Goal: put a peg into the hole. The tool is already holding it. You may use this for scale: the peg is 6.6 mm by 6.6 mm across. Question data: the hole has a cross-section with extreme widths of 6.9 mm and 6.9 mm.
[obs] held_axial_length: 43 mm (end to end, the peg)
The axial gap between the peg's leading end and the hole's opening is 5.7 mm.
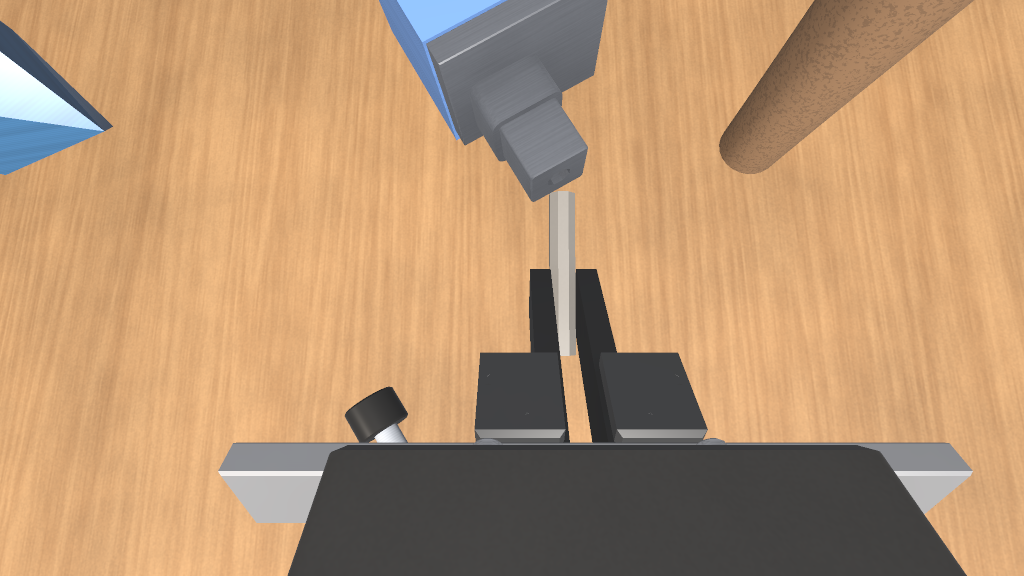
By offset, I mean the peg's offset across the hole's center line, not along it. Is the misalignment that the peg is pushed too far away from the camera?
No

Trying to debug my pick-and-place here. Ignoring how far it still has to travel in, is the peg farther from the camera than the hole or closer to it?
Closer

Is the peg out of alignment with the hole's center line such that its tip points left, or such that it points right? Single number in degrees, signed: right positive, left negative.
31

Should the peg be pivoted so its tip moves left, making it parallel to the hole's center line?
Yes
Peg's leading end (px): x=561, y=194
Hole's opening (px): x=558, y=177
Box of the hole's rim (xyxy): [548, 168, 569, 185]
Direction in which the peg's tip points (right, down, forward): [0.00, -1.00, 0.05]
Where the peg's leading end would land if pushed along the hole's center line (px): x=550, y=177
